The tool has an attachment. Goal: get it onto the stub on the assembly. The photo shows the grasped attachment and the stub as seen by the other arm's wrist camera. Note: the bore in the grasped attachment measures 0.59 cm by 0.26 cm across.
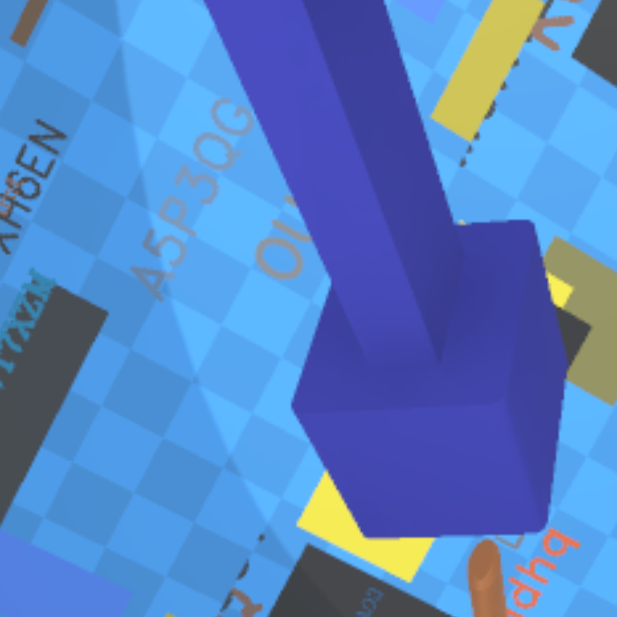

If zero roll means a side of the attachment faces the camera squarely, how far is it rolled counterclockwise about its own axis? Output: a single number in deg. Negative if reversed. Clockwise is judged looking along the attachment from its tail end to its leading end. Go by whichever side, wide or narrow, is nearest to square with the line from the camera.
-24
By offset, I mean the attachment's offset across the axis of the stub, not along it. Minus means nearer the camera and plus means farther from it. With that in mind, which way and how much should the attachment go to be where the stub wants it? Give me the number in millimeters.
-1.1 mm
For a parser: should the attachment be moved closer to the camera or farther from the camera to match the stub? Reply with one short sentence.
It should be moved closer to the camera.
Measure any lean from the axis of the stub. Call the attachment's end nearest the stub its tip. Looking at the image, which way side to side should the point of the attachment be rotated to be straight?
Left
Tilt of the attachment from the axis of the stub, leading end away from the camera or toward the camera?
away
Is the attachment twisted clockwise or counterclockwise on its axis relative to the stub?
clockwise
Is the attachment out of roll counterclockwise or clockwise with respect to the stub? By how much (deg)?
clockwise, 5°
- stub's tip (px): [482, 558]
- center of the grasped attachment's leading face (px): [470, 445]
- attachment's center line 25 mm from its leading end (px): [334, 85]
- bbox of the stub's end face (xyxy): [473, 538, 492, 580]
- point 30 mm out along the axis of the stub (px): [421, 106]
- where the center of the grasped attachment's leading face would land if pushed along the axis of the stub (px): [484, 548]
